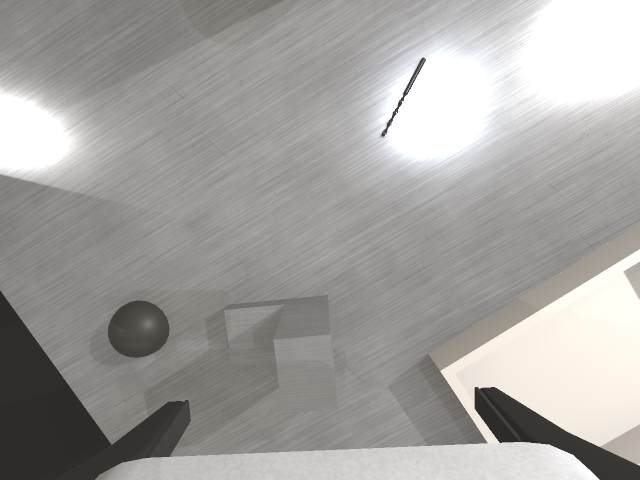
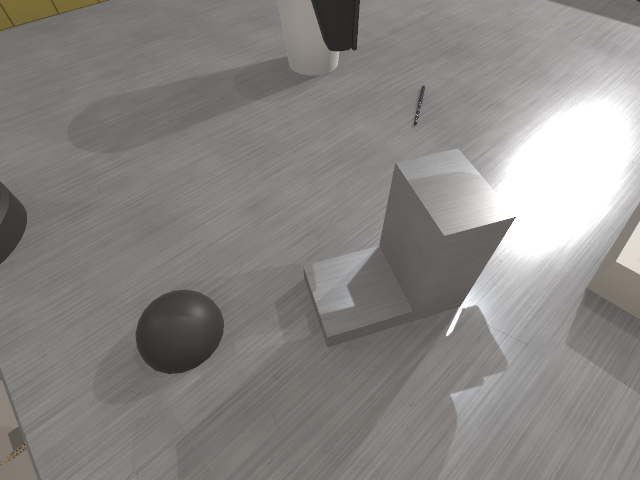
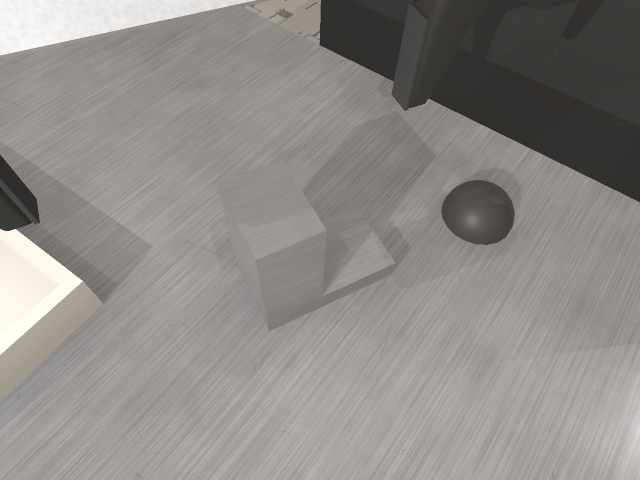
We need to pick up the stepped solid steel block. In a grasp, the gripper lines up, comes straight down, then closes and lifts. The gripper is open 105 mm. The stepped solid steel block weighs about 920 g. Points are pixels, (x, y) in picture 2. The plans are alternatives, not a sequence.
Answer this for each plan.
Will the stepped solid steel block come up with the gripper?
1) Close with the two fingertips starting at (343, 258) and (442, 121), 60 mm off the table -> No.
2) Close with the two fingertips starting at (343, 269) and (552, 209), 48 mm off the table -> Yes.
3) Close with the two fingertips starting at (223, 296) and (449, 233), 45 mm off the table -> No.
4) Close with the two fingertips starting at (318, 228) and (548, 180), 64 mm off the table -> Yes.
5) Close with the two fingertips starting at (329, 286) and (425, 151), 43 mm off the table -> No.
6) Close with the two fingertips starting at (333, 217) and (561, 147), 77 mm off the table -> No.
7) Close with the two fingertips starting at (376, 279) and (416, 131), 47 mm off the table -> No.
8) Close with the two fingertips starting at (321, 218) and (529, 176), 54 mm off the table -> Yes.
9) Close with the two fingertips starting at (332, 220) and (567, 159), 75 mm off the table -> No.
